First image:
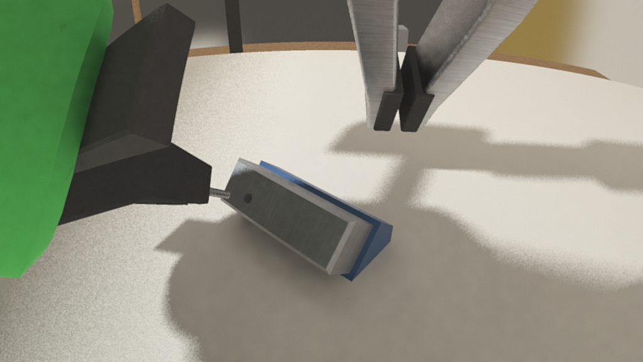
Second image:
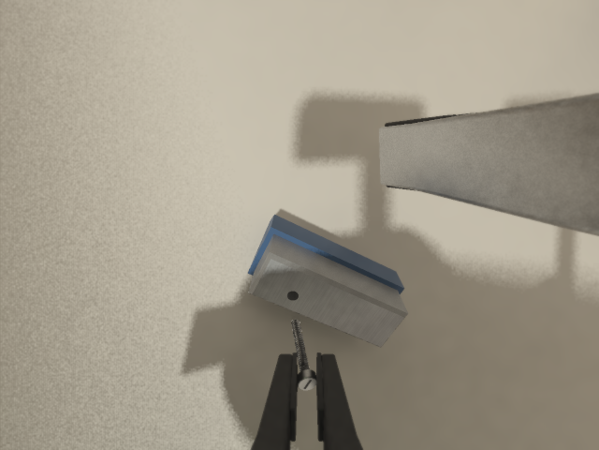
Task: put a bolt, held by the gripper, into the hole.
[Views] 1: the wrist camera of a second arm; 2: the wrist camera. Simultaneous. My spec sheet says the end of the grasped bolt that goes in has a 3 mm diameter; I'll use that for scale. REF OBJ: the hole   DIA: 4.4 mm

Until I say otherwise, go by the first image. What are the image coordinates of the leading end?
(226, 195)
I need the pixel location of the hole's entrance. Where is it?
(247, 198)
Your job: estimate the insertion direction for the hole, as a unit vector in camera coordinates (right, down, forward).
[0.49, 0.21, 0.85]
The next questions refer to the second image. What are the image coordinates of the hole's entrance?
(292, 295)
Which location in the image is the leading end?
(295, 322)
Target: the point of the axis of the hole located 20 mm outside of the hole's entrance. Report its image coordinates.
(290, 333)
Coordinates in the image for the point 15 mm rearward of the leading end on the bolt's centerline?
(302, 358)
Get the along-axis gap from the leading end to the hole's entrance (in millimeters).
13
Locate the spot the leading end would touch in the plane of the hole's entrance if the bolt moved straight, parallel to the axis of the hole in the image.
(296, 298)
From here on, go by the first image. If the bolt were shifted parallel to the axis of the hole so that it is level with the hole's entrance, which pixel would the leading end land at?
(250, 200)
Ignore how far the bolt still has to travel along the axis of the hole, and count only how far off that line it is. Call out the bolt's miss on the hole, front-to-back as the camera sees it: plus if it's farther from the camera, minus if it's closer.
-2 mm
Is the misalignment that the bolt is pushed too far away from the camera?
No
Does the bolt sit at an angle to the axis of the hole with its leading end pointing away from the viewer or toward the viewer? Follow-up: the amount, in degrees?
11° away
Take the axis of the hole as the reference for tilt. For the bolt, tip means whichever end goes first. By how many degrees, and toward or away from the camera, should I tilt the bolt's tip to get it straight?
11 degrees, toward the camera.
